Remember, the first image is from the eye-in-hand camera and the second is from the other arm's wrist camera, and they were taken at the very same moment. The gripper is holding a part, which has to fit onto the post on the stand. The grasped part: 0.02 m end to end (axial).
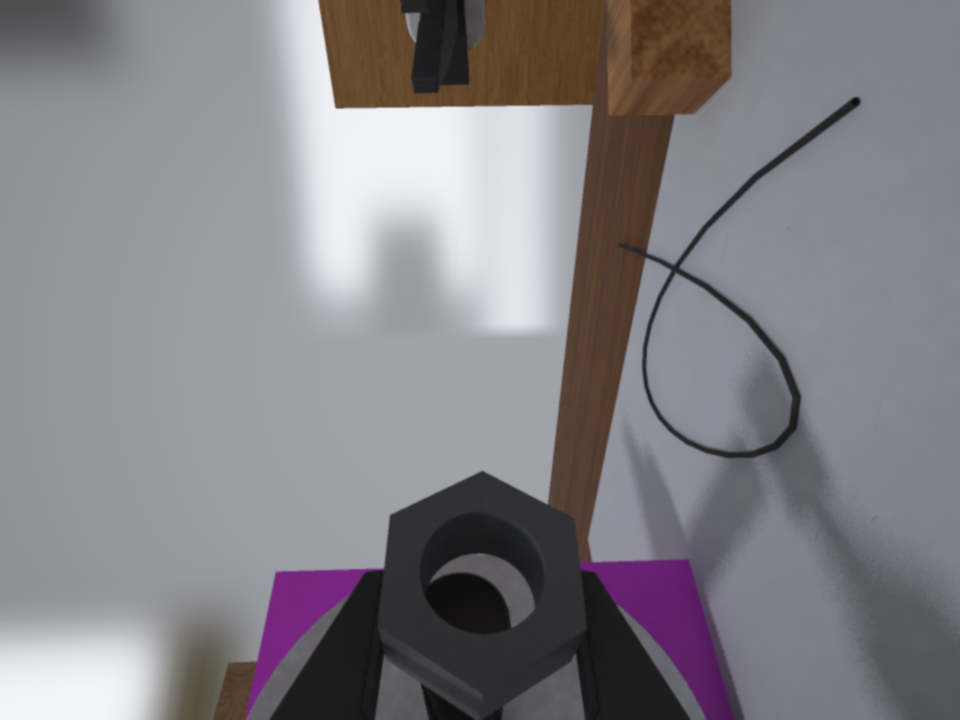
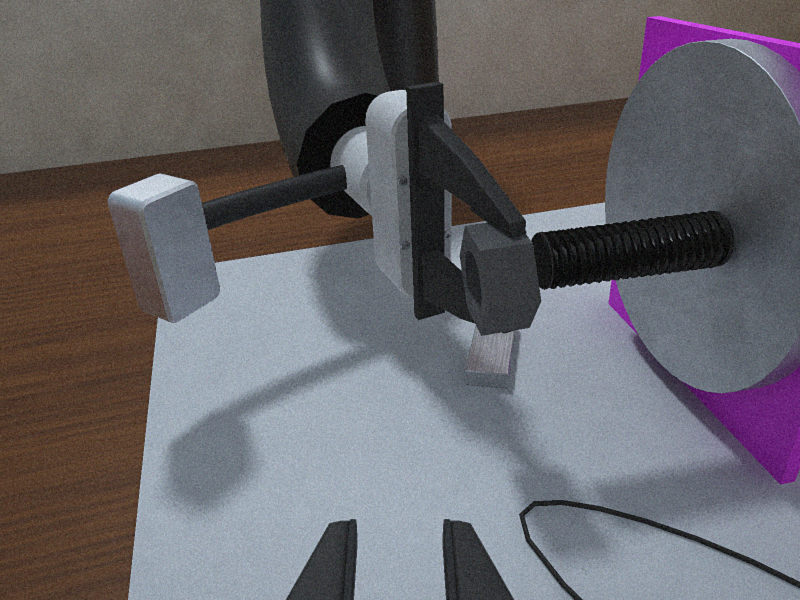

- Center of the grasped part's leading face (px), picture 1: (478, 607)
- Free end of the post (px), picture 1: (459, 619)
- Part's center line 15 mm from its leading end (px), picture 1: (481, 579)
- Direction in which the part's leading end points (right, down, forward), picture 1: [-0.04, 0.67, 0.74]
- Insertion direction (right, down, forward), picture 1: [0.00, 0.69, 0.72]
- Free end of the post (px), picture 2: (539, 261)
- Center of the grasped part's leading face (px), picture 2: (522, 273)
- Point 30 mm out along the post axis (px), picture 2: (466, 270)
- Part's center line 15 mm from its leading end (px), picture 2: (486, 278)
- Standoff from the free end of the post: 0.0068 m
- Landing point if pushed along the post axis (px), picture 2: (538, 271)
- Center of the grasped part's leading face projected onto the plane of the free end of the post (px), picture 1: (479, 618)

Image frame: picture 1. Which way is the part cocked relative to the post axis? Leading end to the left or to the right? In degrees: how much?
2.3° left

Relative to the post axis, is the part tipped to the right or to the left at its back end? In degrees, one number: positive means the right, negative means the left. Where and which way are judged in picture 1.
2.3

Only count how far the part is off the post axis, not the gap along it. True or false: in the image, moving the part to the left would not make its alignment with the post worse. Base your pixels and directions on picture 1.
True

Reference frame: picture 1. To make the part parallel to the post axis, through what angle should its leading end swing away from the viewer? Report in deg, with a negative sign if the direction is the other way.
-1.4

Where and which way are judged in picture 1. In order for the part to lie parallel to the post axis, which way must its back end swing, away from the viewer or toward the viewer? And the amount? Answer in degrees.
1.4° away
